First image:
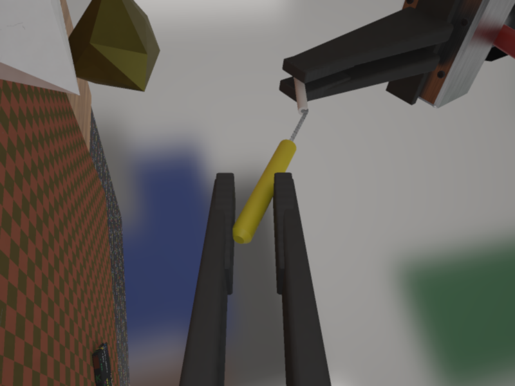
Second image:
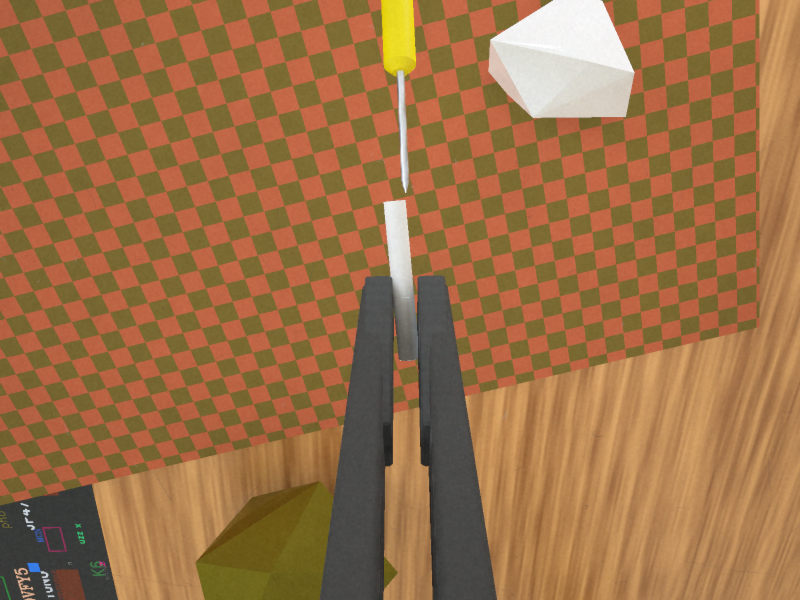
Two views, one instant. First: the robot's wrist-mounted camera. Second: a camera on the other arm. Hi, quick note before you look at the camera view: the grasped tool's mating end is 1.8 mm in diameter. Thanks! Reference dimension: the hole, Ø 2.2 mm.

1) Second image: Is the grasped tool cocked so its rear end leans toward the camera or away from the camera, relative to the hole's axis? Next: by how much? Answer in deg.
Away, 22°
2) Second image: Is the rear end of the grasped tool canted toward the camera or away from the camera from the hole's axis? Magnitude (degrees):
Away, 22°
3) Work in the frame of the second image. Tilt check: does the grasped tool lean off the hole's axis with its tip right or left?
Left
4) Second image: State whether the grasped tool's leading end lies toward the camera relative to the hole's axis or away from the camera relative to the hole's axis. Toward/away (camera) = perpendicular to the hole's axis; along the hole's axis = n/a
Toward
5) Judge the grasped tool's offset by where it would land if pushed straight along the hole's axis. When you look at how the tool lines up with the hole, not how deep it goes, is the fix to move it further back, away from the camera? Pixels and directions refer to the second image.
Yes
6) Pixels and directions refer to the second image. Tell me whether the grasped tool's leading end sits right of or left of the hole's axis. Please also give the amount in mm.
Right, 2.6 mm
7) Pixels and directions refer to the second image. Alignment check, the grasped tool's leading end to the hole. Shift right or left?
Left
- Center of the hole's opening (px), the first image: [303, 111]
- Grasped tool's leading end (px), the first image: [307, 108]
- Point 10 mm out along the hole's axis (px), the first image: [305, 124]
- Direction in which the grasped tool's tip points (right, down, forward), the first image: [0.35, -0.65, 0.68]
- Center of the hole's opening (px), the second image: [394, 201]
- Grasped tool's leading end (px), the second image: [405, 192]
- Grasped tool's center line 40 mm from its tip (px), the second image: [398, 28]
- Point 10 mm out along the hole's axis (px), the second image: [390, 154]
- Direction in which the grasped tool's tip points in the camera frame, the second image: [0.04, 0.98, -0.21]
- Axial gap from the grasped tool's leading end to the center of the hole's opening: 1.5 mm
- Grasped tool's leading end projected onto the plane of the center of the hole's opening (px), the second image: [406, 199]
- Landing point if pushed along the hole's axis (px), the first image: [307, 106]
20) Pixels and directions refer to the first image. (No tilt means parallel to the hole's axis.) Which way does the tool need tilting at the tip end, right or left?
Left
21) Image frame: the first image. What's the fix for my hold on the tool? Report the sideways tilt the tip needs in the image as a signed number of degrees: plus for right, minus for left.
-20°
